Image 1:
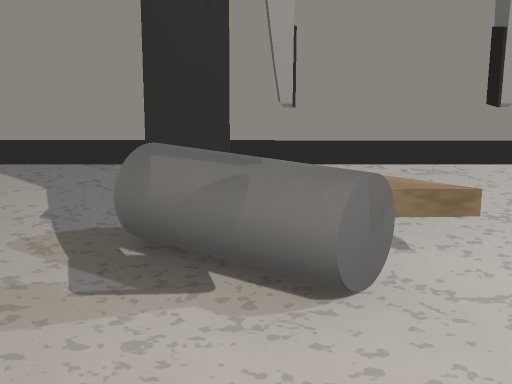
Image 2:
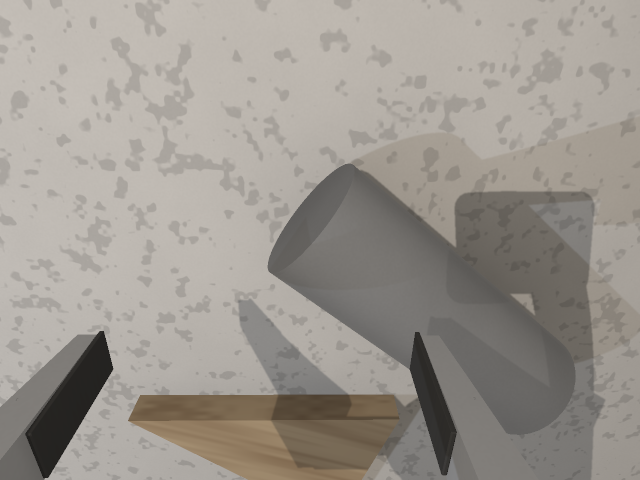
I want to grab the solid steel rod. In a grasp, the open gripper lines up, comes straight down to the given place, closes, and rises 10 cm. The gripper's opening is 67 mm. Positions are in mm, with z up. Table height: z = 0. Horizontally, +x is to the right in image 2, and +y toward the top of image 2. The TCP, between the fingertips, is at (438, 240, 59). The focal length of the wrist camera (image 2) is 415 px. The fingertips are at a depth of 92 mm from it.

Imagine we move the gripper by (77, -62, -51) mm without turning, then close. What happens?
It slips out as the fingers close.

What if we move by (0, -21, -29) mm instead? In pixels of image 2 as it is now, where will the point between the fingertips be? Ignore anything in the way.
(276, 342)

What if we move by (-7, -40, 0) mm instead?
(245, 470)

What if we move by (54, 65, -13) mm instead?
(539, 22)

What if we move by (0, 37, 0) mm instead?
(250, 191)

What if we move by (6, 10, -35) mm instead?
(293, 241)

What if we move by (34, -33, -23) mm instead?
(387, 380)

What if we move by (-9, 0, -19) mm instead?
(235, 303)
